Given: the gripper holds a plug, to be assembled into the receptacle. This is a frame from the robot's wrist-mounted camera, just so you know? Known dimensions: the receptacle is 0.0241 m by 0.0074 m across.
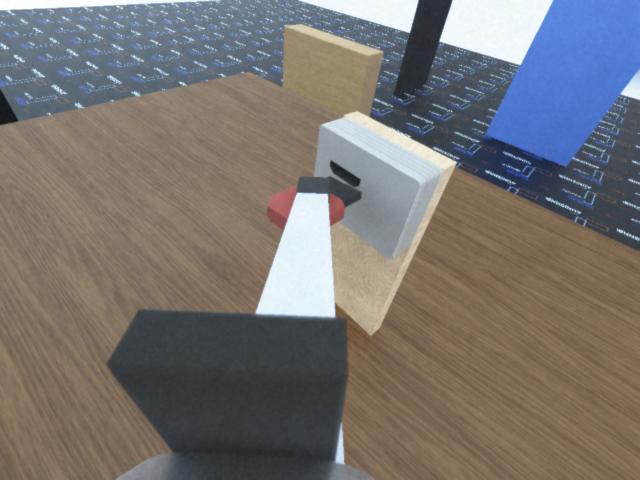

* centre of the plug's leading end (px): (345, 189)
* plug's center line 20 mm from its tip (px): (318, 202)
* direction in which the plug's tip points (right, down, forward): [0.73, -0.42, 0.54]
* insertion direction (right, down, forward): [0.73, -0.42, 0.54]
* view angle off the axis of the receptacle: 48.0°
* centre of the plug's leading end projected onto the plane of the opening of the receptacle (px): (356, 183)
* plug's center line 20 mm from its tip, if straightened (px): (318, 202)
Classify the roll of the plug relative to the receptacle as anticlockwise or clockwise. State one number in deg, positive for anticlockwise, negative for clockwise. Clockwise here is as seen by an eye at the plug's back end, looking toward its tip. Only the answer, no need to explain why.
+7.6
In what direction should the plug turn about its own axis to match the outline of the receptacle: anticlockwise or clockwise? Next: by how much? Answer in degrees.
7.6° clockwise
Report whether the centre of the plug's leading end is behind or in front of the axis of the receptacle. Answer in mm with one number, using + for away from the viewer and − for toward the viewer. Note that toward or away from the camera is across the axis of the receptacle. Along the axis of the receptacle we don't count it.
-6
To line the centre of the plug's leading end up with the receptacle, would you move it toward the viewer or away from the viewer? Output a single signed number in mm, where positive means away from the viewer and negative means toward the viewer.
+6
